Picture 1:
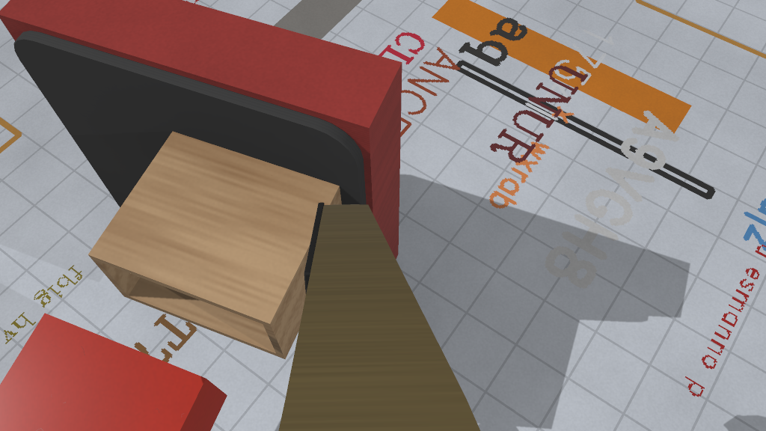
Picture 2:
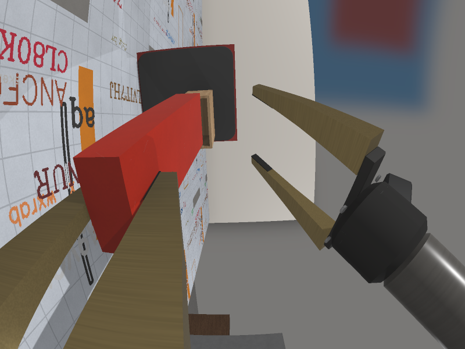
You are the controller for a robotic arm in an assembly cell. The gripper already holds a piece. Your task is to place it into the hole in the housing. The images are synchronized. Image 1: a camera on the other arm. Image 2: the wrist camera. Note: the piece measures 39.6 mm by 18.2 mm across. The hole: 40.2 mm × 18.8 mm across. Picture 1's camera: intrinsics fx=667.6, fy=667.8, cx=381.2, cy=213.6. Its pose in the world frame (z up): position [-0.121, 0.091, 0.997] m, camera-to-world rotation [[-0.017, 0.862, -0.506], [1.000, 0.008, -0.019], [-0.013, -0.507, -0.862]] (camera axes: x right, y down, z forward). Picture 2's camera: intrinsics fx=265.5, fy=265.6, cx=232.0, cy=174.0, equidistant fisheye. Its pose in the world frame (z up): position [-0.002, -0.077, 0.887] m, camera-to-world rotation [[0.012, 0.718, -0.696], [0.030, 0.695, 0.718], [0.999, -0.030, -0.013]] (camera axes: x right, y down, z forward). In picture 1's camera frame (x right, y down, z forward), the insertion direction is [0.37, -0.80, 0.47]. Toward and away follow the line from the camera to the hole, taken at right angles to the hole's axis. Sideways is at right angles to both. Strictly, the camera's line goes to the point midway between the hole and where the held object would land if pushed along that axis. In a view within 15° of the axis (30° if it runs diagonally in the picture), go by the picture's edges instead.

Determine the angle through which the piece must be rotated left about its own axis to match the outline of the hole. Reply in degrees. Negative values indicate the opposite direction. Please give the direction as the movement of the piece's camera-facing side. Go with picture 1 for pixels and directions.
1
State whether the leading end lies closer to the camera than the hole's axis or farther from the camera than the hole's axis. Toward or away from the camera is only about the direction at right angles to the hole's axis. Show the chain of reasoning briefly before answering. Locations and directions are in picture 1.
Picture 1: leading end at [138, 355], hole at [190, 309]
Picture 2: leading end at [189, 119], hole at [196, 123]
Let g be the gap along the axis, d the offset away from picture 1's camera, and s the offset to the right in picture 1
s ≈ -4.6 mm
In picture 1 it looks 14.0 mm out along the axis: 0.97 g + 0.24 d = 14.0
In picture 2 it looks -6.2 mm across the axis (right is positive): -1.0 d + 0.09 s = -6.2
Solving: g = 13.0 mm, d = 5.8 mm
Final answer: Farther
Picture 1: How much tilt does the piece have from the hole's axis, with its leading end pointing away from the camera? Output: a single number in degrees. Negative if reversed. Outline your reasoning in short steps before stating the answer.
If it were straight, the piece would be seen about 81° from end-on
It's seen about 85° from end-on
Its tail end leans 85 - 81 = 4° farther from the camera, so its leading end points closer to the camera
Final answer: -4
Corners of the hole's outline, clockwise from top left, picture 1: [99, 261], [262, 324], [276, 353], [128, 296]
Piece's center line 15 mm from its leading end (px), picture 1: [103, 420]
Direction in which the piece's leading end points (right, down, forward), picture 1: [0.36, -0.84, 0.40]
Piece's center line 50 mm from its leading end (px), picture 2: [170, 140]
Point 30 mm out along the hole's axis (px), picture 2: [191, 133]
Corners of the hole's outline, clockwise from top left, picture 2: [183, 99], [206, 98], [209, 146], [187, 147]
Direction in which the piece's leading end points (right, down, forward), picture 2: [0.08, -0.43, 0.90]
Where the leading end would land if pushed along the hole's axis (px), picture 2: [192, 115]
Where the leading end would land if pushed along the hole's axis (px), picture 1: [168, 304]
